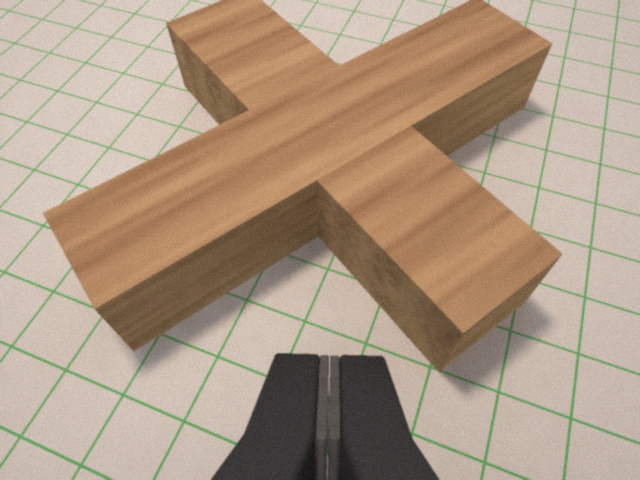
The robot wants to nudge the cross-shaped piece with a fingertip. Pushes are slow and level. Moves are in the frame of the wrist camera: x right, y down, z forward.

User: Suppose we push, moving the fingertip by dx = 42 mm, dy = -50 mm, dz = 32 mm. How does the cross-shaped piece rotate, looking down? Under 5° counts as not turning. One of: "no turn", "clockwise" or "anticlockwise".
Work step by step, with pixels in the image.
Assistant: The push goes from [328, 388] to [490, 158].
In the image, it goes mostly up.
The center of mass is at [328, 150]. Projected to the push's height, it's at [328, 158].
The push's line passes right of the center of mass.
Pushing up, right of the center of mass, turns it counterclockwise.
Answer: anticlockwise

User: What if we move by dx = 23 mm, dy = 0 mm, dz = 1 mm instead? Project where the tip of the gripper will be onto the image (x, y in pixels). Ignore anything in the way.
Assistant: [446, 386]
